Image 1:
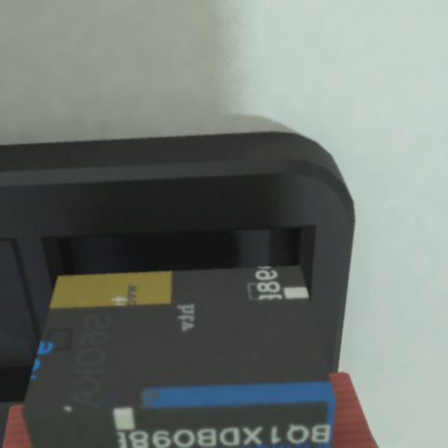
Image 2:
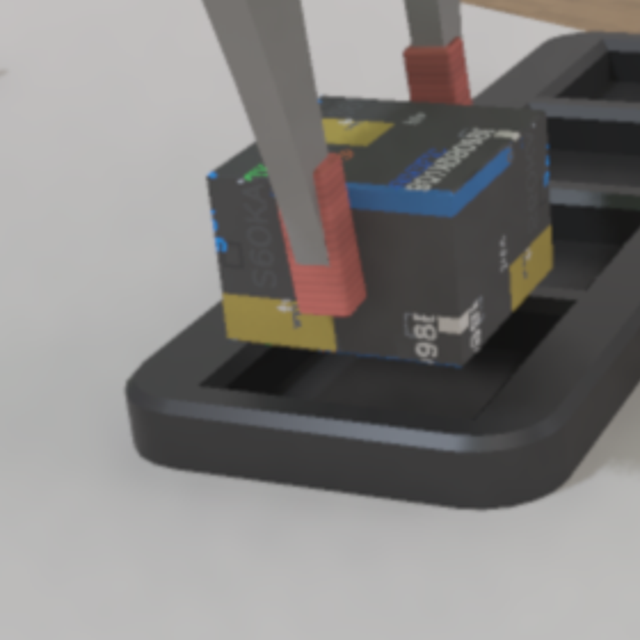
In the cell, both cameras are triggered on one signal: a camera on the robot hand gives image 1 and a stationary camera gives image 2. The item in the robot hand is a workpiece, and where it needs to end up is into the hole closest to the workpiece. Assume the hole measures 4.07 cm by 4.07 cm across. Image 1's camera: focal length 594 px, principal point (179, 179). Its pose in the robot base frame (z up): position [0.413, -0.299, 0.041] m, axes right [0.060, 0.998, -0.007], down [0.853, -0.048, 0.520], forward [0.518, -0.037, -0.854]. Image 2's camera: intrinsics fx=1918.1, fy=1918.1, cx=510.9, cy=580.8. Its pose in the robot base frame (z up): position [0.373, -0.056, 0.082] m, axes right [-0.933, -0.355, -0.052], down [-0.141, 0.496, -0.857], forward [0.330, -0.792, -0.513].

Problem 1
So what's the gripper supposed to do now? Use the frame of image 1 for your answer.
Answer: It's lined up and straight, so slide it straight in.

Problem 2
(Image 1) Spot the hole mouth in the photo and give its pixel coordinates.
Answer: (184, 330)

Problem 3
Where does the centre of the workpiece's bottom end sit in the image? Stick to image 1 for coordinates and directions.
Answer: (184, 354)

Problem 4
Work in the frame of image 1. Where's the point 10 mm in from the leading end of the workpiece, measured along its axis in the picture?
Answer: (185, 402)

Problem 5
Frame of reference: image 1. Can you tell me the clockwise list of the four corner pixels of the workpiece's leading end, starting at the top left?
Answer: (62, 276), (296, 266), (288, 419), (93, 426)

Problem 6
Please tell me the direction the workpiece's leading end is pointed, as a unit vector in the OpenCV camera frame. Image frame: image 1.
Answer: [0.00, -0.52, 0.86]

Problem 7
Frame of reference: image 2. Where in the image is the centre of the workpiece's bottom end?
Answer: (395, 304)

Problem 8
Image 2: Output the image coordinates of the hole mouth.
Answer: (394, 341)

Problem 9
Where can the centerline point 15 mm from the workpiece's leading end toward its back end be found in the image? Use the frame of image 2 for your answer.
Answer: (387, 210)

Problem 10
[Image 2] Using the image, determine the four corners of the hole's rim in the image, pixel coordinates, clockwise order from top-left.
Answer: (214, 382), (331, 280), (562, 303), (467, 412)

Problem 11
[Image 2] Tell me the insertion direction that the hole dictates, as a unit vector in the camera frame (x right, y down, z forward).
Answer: [0.05, 0.86, 0.51]

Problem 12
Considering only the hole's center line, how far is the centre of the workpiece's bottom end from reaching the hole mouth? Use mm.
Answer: 6.2 mm

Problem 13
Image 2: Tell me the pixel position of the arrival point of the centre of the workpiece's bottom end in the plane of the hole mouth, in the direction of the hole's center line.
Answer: (398, 342)

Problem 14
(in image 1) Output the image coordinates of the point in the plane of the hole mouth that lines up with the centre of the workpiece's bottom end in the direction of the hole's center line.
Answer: (184, 327)
